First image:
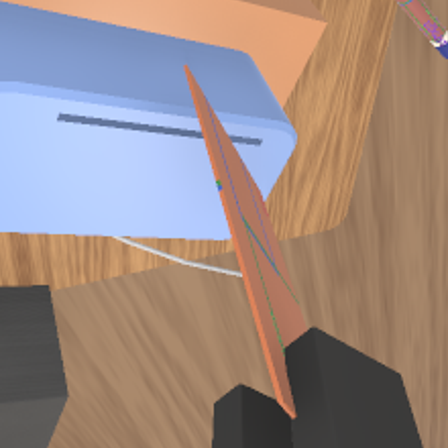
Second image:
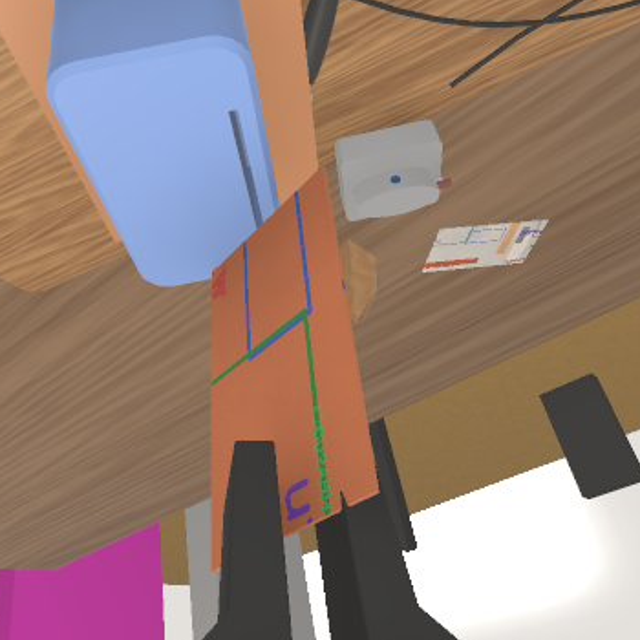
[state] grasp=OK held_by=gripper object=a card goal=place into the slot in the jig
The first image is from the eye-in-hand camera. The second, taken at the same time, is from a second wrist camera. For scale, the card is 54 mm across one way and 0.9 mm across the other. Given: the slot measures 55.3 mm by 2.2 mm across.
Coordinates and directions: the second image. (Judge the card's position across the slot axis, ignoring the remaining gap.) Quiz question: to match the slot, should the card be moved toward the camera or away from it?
Toward it

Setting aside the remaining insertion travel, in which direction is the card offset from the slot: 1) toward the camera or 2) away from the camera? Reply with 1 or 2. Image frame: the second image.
2

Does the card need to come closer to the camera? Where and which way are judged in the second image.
Yes.

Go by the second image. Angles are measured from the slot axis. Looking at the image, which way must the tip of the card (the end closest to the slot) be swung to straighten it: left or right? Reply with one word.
left

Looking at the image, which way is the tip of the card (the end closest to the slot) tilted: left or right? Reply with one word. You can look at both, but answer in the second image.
right

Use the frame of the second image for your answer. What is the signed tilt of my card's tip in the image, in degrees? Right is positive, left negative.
5°

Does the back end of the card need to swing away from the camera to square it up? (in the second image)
Yes

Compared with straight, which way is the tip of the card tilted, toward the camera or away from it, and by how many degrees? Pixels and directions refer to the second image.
Away from the camera, 4°

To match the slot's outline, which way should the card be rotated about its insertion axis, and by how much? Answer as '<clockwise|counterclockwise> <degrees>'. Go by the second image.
counterclockwise 44

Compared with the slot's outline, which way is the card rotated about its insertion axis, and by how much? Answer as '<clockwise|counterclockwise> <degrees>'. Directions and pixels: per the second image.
clockwise 44

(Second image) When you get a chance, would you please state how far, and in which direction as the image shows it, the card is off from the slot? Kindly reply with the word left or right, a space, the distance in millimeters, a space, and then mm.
right 1.8 mm

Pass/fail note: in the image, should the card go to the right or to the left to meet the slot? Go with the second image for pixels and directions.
To the left

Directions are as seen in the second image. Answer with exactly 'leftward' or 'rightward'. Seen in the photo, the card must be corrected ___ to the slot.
leftward

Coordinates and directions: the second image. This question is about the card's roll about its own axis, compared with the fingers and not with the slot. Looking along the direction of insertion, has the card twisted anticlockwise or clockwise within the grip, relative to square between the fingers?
clockwise

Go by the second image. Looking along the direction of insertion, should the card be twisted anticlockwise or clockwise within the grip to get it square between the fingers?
anticlockwise
